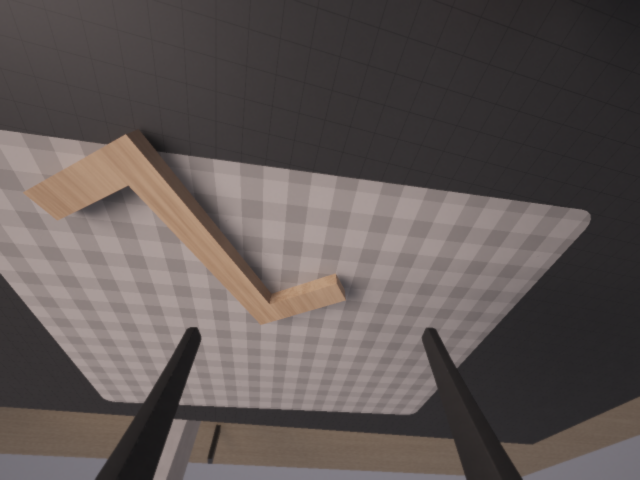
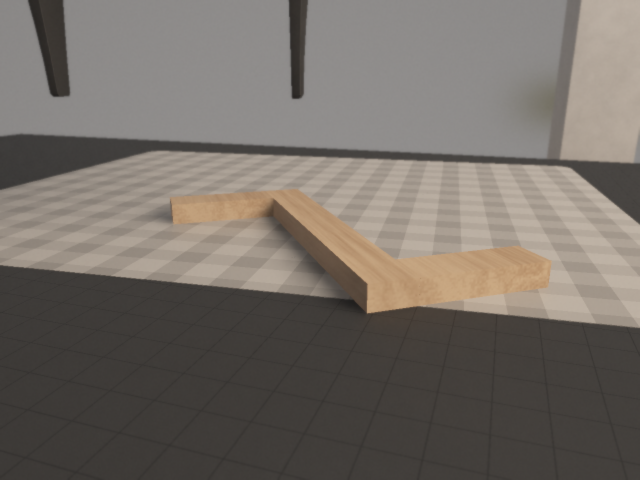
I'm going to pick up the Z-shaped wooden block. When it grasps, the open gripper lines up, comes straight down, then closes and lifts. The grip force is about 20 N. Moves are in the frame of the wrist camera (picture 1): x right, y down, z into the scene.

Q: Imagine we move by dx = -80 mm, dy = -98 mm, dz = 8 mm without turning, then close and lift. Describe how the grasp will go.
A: It slips out as the fingers close.

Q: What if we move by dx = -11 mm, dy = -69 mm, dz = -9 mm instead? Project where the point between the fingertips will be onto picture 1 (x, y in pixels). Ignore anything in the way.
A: [288, 187]

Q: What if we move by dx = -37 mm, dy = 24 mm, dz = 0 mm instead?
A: [236, 381]

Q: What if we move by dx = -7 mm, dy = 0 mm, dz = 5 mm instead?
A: [299, 327]

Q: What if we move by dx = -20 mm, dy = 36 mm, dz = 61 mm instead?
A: [287, 350]
